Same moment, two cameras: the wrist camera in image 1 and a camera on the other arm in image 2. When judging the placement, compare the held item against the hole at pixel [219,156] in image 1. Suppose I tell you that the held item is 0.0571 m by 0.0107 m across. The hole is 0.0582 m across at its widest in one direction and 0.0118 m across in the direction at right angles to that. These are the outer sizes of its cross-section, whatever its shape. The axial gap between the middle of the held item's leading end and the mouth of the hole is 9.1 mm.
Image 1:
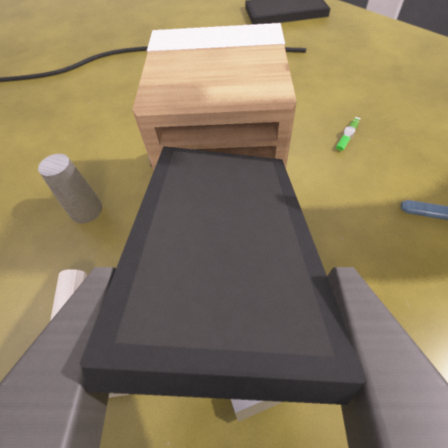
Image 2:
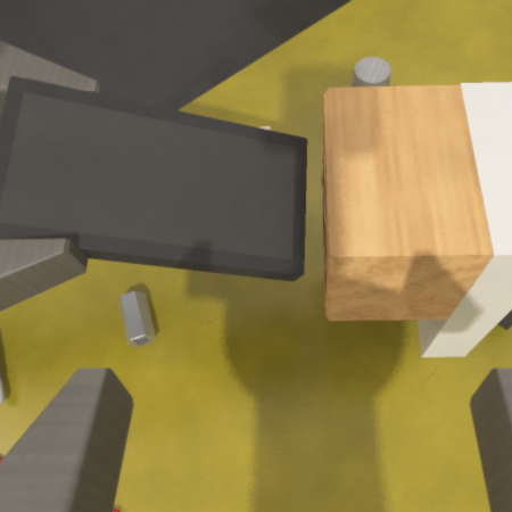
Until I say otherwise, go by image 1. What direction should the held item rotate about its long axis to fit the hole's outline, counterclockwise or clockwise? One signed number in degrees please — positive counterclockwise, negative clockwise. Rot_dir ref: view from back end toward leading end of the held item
10
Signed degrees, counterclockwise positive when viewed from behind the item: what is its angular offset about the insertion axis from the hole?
-10
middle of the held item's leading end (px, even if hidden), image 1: (222, 162)
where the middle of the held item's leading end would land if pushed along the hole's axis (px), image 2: (325, 208)
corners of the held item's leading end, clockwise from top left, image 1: (164, 146), (280, 159), (276, 176), (164, 164)
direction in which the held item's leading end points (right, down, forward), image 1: [-0.01, -0.56, 0.83]
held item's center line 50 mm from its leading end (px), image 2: (172, 187)
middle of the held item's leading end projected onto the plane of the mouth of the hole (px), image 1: (222, 149)
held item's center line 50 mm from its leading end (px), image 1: (223, 223)
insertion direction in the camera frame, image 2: [1.00, -0.01, -0.02]
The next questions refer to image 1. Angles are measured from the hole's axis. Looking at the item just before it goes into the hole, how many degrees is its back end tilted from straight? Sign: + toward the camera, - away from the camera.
+21°
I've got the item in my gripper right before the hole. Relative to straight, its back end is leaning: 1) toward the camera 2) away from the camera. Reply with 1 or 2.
1
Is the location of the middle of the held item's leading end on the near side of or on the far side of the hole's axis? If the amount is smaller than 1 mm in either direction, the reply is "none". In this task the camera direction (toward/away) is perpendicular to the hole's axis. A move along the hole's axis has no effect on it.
near side
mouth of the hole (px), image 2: (324, 211)
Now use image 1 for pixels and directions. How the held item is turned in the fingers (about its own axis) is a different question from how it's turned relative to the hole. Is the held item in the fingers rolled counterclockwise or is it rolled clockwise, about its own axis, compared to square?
clockwise
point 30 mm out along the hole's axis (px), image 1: (218, 203)
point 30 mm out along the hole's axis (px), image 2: (250, 212)
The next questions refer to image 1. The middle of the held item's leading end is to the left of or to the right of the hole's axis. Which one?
right
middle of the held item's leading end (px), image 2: (301, 209)
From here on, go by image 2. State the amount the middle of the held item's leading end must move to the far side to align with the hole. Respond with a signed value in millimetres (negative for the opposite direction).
5
